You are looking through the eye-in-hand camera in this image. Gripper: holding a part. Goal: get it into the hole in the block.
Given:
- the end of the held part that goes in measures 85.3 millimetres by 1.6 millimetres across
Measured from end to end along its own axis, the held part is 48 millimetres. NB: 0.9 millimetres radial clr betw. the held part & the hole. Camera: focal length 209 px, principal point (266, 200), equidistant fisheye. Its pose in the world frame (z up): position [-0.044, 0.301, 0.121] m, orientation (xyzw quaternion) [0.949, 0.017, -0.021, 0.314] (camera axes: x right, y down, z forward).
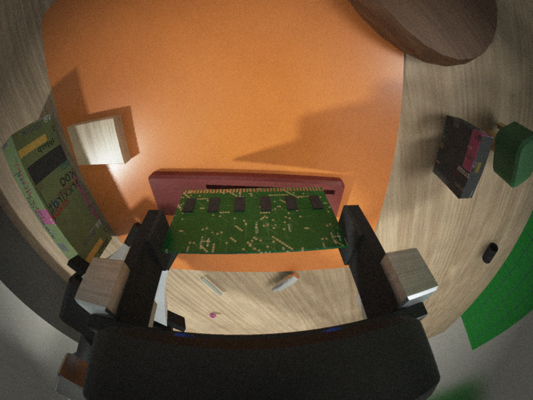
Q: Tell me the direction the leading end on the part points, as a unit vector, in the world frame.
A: [-0.11, 0.01, -0.99]

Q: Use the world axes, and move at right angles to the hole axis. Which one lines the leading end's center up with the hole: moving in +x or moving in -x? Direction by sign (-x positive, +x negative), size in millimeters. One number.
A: -10.3

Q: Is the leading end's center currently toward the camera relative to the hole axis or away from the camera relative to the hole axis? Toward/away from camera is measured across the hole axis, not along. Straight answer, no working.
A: Toward

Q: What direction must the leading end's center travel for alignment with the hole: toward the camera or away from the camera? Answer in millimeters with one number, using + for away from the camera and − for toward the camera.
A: 5.1

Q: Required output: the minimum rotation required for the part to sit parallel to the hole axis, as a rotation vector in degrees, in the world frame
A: [-1, -7, 0]

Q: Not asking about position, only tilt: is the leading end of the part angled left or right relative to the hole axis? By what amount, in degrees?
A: 7° left

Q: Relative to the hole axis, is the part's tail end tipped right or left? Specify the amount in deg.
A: 7° right
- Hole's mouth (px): (270, 189)
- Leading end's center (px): (253, 189)
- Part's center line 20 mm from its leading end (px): (253, 210)
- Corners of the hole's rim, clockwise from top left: (206, 184), (334, 190), (333, 194), (207, 188)
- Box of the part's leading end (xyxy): [187, 187, 318, 192]
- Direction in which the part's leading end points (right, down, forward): [-0.06, -0.60, 0.79]
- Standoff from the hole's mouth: 9.8 mm
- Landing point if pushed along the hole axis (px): (254, 180)
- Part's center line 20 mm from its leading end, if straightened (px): (249, 210)
